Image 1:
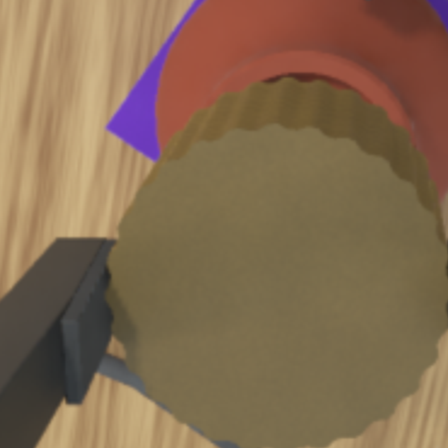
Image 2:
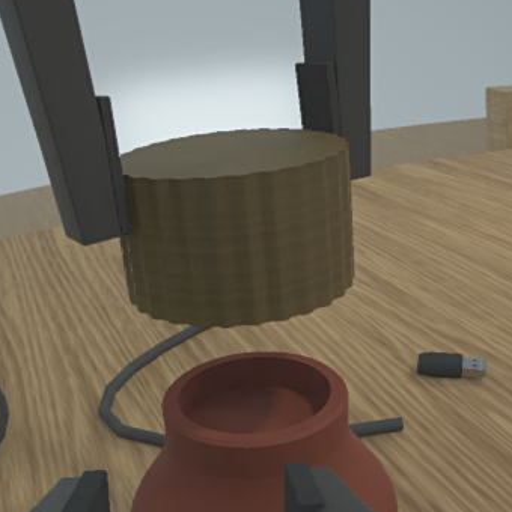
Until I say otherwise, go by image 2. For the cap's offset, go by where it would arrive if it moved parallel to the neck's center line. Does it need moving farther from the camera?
No.
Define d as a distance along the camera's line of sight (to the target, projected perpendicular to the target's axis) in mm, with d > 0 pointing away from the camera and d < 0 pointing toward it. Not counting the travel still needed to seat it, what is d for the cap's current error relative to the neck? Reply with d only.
2
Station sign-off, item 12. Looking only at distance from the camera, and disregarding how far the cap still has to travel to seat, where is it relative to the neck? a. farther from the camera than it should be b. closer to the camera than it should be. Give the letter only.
a
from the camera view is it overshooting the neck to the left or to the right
to the left
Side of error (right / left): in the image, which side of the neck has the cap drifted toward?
Left
